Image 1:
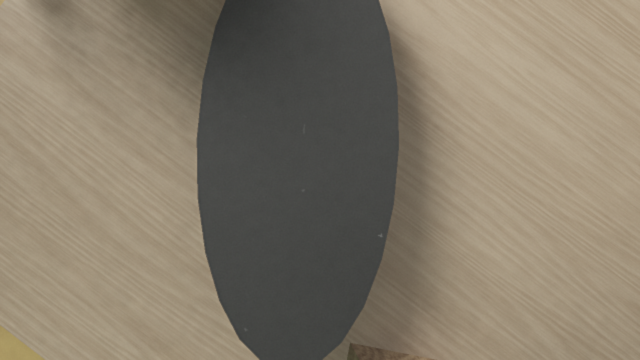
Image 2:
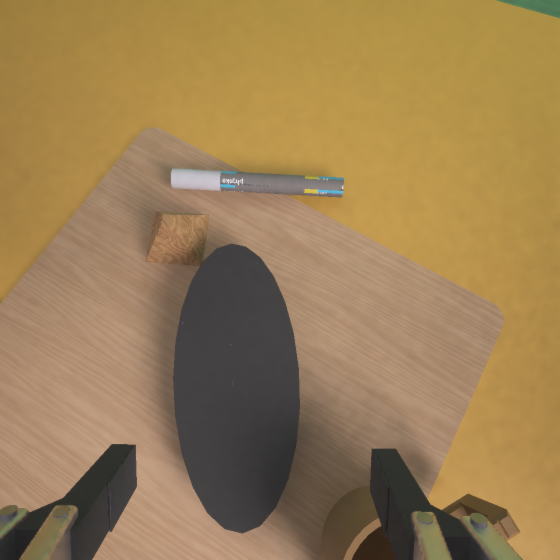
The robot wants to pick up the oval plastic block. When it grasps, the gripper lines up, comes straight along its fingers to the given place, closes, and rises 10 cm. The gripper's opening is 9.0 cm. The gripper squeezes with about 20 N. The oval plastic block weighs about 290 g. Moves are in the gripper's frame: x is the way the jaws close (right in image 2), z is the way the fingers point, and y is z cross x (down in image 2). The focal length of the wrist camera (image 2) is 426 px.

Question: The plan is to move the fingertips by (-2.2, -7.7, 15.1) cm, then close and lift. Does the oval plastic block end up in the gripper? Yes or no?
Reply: No

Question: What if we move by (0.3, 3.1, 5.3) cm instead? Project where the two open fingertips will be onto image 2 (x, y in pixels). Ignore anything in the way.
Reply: (178, 465) and (352, 468)

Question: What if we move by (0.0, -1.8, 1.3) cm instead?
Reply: (146, 407) and (365, 410)

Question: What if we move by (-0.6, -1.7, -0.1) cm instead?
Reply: (118, 426) and (357, 430)

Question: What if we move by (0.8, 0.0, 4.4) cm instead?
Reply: (183, 415) and (368, 418)

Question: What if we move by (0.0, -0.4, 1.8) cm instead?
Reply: (150, 434) and (362, 437)

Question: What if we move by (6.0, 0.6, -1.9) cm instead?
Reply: (294, 515) and (558, 520)

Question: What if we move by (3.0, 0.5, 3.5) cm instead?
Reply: (225, 436) and (418, 439)
